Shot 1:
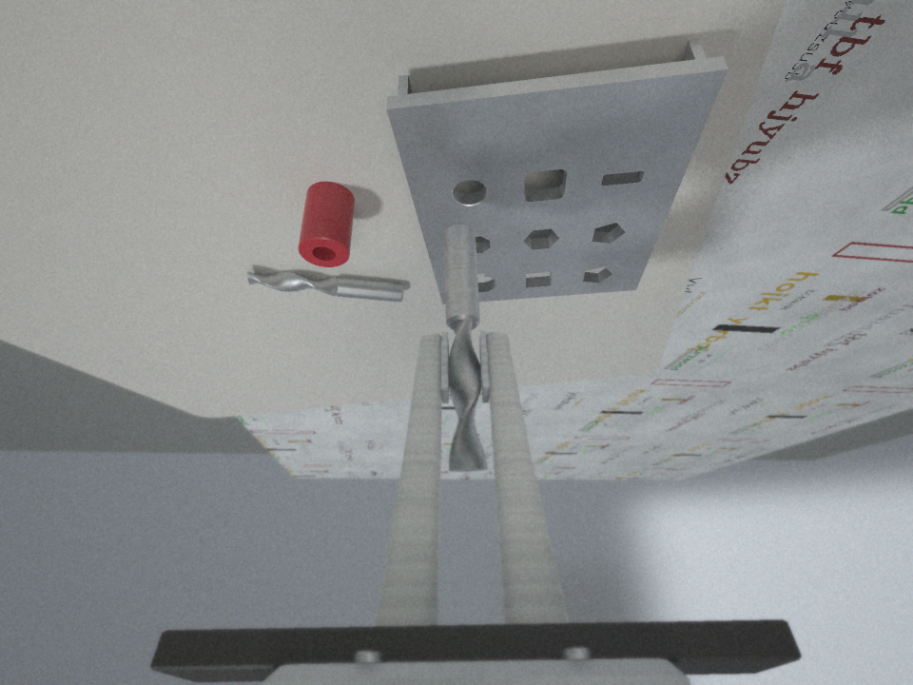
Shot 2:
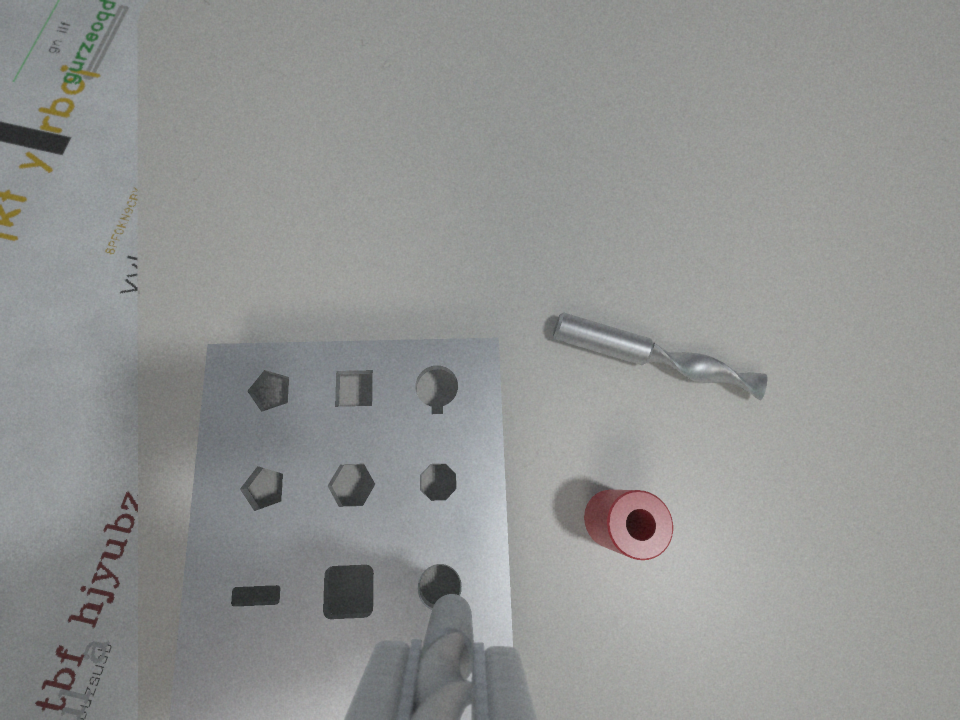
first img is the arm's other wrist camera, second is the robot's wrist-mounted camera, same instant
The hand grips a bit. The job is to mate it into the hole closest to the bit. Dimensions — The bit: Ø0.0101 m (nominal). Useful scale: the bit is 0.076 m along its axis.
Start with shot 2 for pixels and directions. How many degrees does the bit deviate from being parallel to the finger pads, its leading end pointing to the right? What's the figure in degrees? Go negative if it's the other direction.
0
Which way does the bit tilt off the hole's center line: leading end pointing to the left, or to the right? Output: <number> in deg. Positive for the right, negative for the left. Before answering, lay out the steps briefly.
Leading end at (451,615)
50 mm back along its center line: (444,693)
If it were straight, that would be at (447,696)
The difference has a component of 2.7 px to the left
At about 6.61 px/mm, that's 2.7 / 6.61 = 0.4 mm
Its back end leans asin(0.4 / 50) = 0° that way
=> 0
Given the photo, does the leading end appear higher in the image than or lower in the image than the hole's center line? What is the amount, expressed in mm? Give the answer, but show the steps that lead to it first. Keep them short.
Leading end at (451,615), hole at (439,587)
Gap along the axis ≈ 18.8 mm
Pushed straight in, it lands at (452,598)
Its miss has a component of 11.6 px toward the bottom of the picture
Scale that way ≈ 3.8 px/mm
Offset = 11.6 / 3.8 = 3.1 mm
=> lower, 3.1 mm
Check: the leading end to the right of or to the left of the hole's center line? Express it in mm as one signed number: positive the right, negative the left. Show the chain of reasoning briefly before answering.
Leading end at (451,615), hole at (439,587)
Gap along the axis ≈ 18.8 mm
Pushed straight in, it lands at (452,598)
Its miss has a component of 12.8 px to the right
Scale that way ≈ 3.51 px/mm
Offset = 12.8 / 3.51 = 3.6 mm
=> 3.6
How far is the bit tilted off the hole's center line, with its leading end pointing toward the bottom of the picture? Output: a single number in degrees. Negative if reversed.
1
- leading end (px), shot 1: (459,232)
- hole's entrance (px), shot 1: (469,193)
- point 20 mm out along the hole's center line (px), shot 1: (471,240)
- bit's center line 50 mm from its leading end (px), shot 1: (464,376)
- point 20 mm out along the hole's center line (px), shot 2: (436,603)
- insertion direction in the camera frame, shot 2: [-0.04, 0.25, 0.97]
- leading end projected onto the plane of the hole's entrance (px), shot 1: (458,188)
